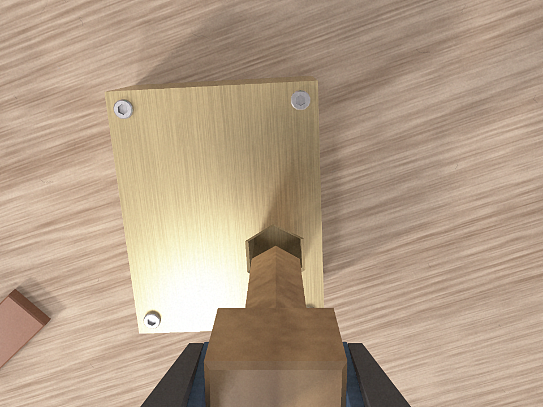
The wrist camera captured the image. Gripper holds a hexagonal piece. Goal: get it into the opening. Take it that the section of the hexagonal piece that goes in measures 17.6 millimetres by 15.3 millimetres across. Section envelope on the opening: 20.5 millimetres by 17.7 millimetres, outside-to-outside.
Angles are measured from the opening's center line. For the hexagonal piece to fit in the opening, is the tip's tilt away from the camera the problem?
Yes
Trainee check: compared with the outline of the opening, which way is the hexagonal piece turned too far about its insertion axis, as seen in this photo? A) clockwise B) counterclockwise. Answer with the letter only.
A
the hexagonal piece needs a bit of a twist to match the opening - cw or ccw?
ccw
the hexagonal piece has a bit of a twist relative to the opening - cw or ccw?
cw
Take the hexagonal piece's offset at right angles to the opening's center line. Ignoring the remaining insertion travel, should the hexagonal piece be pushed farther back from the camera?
No.
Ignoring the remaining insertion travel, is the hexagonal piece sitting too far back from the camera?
Yes.
